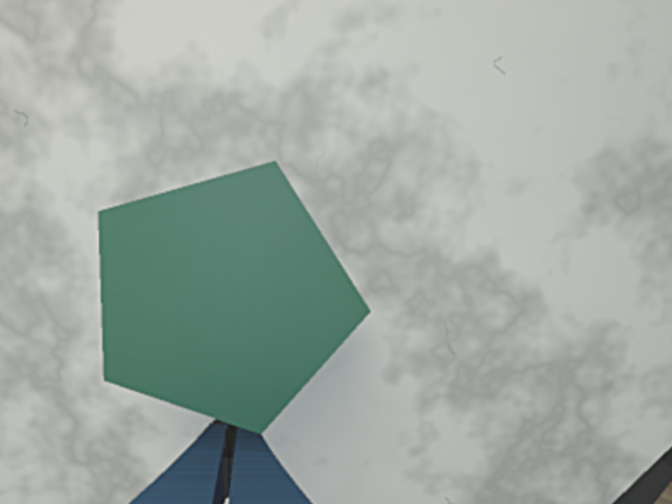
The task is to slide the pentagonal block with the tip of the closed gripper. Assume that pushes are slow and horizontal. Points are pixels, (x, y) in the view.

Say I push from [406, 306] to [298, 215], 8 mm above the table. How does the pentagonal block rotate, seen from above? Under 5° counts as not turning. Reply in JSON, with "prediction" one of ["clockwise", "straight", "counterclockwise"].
{"prediction": "counterclockwise"}
